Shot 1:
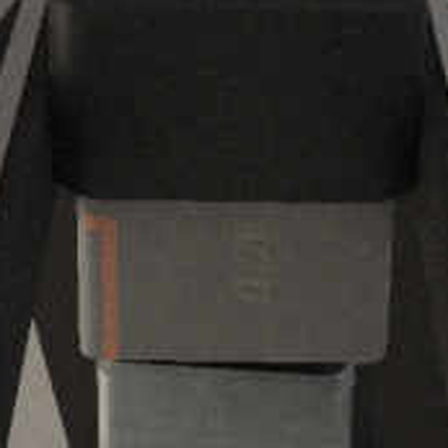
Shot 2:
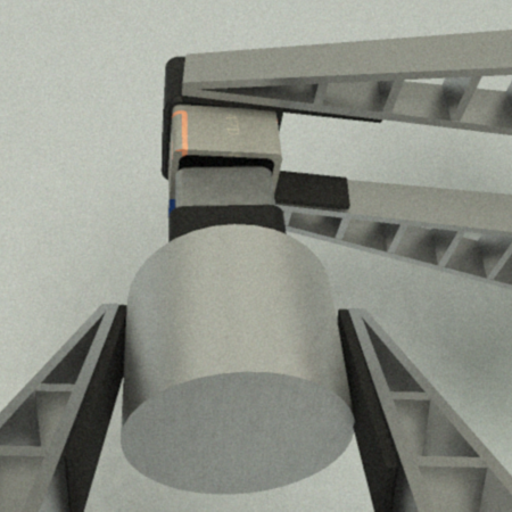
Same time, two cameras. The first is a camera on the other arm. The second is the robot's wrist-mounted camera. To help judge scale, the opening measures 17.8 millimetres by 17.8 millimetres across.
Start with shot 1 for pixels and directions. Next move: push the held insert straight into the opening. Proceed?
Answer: No. Roll the held insert 5° clockwise, as seen from its rear end. Then guide it straight in.

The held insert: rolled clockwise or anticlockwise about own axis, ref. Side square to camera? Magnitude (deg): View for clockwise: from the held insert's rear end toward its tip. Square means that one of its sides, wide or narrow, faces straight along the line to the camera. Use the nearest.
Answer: Anticlockwise, 5°
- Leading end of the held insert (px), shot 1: (233, 298)
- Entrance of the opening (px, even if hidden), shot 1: (233, 274)
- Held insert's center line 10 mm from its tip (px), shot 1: (232, 415)
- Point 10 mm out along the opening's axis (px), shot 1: (232, 392)
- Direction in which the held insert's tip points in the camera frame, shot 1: [0.01, -0.95, -0.30]
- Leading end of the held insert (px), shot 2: (222, 198)
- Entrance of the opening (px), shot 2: (222, 190)
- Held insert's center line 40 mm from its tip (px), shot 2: (234, 389)
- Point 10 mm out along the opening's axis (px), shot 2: (225, 229)
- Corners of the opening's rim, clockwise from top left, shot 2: (179, 154), (276, 158), (261, 221), (174, 218)
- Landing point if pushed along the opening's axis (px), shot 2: (221, 190)
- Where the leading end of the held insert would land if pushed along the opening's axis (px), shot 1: (234, 272)
